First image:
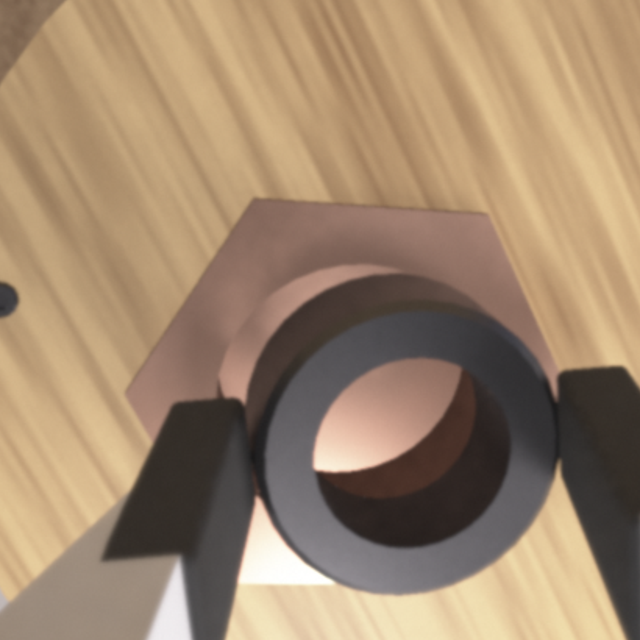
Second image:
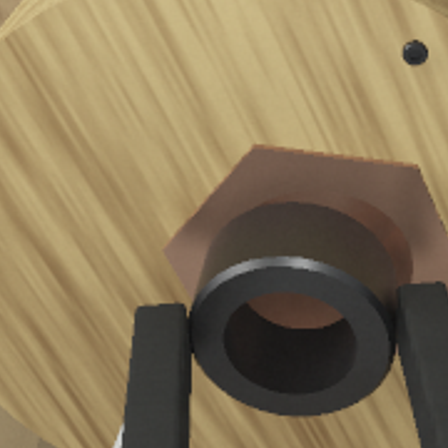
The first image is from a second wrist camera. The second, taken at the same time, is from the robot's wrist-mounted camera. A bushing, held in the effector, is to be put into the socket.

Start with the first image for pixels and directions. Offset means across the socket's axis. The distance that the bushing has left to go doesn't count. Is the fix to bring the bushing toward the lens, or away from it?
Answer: Toward the lens, 1.2 mm.

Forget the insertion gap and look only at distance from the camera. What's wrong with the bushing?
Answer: Too far from the camera.

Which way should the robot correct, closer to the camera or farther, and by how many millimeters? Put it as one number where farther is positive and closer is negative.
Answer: -1.2 mm

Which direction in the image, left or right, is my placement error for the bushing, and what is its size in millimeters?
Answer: Right, 2.8 mm

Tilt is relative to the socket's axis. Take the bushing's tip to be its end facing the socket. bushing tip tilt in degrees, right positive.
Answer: -3
